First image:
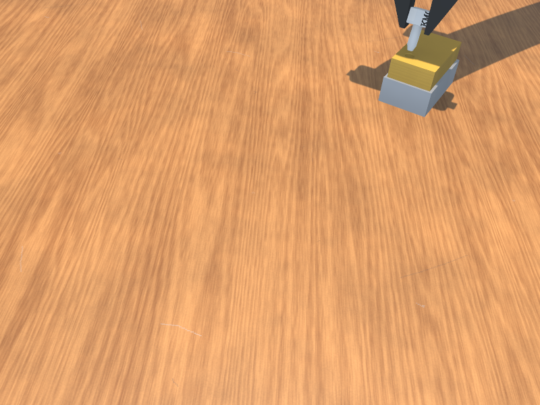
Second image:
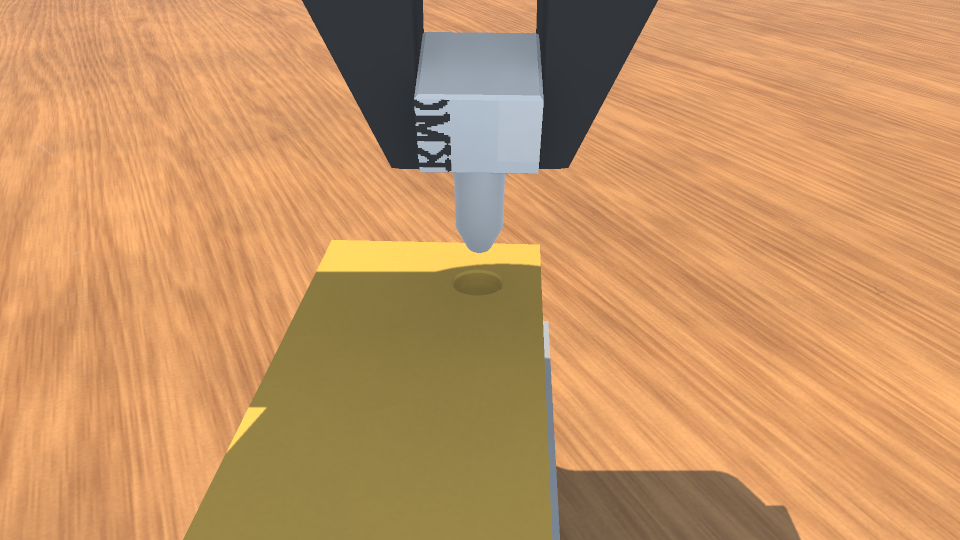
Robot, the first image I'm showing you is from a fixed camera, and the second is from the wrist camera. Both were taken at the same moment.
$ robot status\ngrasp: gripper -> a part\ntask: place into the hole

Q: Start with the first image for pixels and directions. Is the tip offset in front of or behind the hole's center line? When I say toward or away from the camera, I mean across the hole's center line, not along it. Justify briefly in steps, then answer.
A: The first image: tip at (409, 50), hole at (409, 55)
The second image: tip at (479, 243), hole at (477, 282)
Let g be the gap along the axis, d the offset away from the first image's camera, and s the offset to the right in the first image
s ≈ -0.9 mm
In the first image it looks 4.1 mm out along the axis: 0.91 g + 0.42 d = 4.1
In the second image it looks 6.4 mm out along the axis: 0.87 g - 0.47 d - 0.1 s = 6.4
Solving: g = 5.8 mm, d = -2.7 mm
So: In front
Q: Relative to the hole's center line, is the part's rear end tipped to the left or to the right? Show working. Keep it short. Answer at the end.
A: Tip at (409, 50)
30 mm back along its center line: (421, 14)
If it were straight, that would be at (418, 16)
The difference has a component of 2.3 px to the right
At about 1.24 px/mm, that's 2.3 / 1.24 = 1.9 mm
Its rear end leans asin(1.9 / 30) = 4° that way, so its tip points to the left
So: Right
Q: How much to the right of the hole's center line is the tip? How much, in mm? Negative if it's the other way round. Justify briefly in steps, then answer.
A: Tip at (409, 50), hole at (409, 55)
Gap along the axis ≈ 5.8 mm
Pushed straight in, it lands at (408, 56)
Its miss has a component of 1.0 px to the left
Scale that way ≈ 1.19 px/mm
Offset = 1.0 / 1.19 = 0.8 mm
So: -0.8
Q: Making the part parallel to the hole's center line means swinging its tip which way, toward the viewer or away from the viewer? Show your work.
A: If it were straight, the part would be seen about 66° from end-on
It's seen about 83° from end-on
Its rear end leans 83 - 66 = 17° away from the viewer, so its tip points toward the viewer
So: Away
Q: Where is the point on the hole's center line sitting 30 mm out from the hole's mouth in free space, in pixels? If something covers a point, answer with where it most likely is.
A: (418, 22)
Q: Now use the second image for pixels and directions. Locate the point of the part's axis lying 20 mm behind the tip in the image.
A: (479, 147)
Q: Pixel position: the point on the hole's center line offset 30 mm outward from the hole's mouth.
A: (477, 107)
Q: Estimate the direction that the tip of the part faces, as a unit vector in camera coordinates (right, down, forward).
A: [0.00, 0.69, 0.72]
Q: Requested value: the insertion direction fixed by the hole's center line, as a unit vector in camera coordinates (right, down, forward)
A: [0.00, 0.88, 0.47]
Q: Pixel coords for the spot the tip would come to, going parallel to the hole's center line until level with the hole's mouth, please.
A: (479, 273)
